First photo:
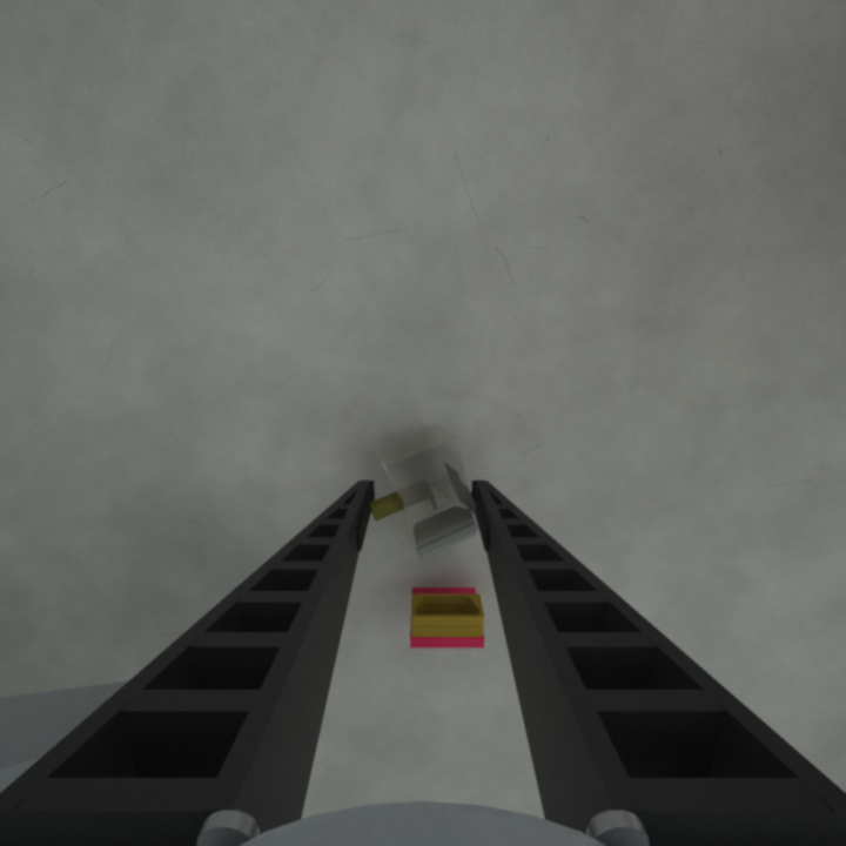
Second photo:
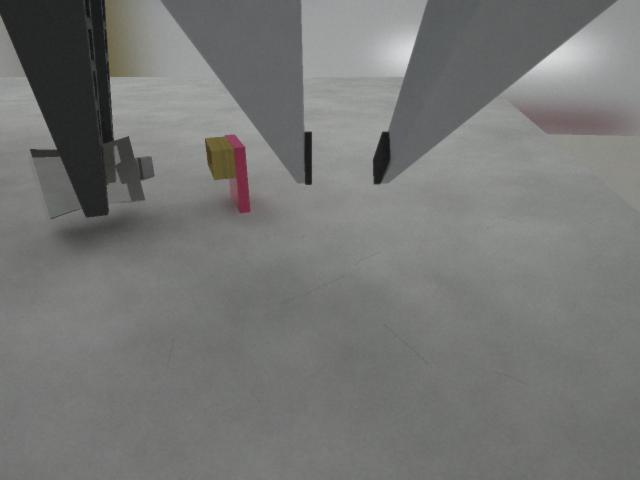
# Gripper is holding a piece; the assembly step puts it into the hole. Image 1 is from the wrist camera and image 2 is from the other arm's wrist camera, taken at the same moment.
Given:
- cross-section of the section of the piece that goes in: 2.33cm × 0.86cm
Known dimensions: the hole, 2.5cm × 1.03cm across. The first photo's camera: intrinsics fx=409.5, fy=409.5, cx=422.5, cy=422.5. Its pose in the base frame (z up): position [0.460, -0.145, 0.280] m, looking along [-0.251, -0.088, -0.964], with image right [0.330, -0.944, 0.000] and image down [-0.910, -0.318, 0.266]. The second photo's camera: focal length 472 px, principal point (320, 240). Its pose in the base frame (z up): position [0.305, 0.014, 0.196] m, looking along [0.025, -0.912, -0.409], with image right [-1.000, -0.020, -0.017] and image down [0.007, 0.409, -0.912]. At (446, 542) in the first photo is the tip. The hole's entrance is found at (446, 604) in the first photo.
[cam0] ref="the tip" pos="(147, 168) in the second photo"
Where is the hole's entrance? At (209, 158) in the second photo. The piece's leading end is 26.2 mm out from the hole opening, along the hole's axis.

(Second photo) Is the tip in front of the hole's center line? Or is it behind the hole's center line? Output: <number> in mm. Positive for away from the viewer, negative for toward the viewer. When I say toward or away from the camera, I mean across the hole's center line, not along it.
+0.1
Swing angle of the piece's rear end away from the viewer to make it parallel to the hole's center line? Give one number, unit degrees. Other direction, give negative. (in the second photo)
+17
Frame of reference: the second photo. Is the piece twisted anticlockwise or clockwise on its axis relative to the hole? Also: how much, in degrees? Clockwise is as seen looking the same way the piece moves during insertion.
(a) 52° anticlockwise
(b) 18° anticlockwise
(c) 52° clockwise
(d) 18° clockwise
b
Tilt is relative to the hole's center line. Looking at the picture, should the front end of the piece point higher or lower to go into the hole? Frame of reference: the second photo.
lower
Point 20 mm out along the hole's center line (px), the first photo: (447, 559)
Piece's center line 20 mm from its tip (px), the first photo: (430, 495)
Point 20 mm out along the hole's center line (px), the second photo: (161, 162)
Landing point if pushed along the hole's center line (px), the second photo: (209, 162)
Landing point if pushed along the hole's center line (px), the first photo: (445, 601)
